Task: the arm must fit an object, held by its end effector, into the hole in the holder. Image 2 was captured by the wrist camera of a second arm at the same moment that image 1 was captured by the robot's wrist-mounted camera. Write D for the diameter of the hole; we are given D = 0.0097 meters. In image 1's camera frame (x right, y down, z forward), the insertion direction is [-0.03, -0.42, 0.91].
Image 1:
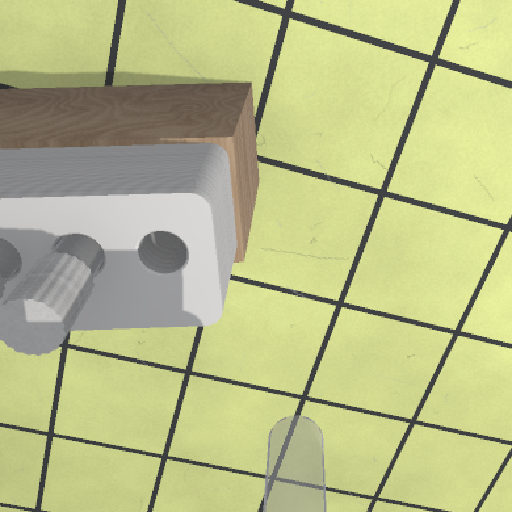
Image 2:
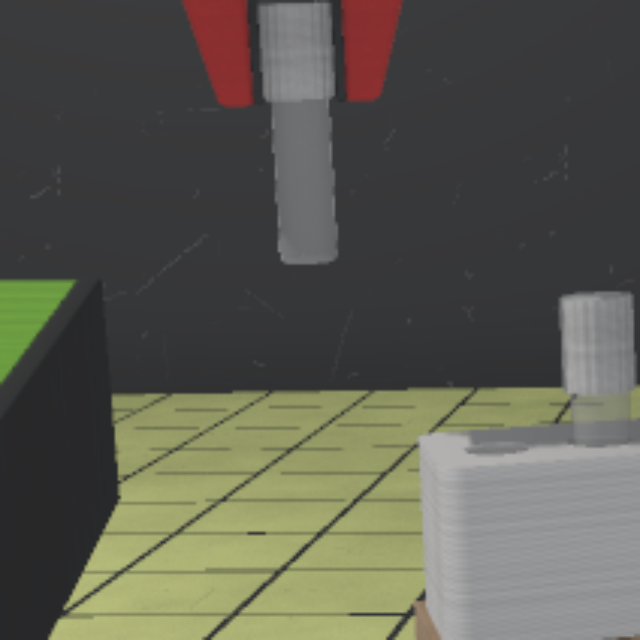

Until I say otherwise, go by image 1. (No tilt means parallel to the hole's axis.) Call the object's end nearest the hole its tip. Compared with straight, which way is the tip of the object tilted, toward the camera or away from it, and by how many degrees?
Away from the camera, 3.5°

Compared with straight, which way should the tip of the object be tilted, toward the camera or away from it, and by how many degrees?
Toward the camera, 3.5°

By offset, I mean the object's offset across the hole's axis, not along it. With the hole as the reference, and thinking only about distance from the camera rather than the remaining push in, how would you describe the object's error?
Further from the camera than the target

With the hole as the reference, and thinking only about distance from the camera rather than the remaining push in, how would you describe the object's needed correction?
Closer to the camera

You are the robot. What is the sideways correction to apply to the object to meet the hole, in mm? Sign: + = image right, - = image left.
-30.0 mm

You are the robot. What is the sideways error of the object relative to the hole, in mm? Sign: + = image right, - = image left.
+30.0 mm

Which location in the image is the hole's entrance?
(162, 253)

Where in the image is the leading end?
(295, 434)

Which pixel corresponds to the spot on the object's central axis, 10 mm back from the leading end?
(295, 482)

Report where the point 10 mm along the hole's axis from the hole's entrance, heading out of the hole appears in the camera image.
(150, 281)

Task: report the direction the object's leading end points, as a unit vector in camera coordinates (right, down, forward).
[-0.04, -0.36, 0.93]

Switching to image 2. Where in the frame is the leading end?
(309, 260)

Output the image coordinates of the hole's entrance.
(497, 448)

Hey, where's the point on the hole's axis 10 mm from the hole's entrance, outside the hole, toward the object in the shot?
(494, 384)

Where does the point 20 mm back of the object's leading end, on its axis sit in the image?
(301, 135)

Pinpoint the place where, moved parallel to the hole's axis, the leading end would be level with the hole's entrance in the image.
(318, 439)

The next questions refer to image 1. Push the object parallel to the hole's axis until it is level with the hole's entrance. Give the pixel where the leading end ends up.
(298, 327)

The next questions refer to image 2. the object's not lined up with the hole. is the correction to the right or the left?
to the right

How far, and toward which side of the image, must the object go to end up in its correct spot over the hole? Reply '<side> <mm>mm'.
right 28.0mm
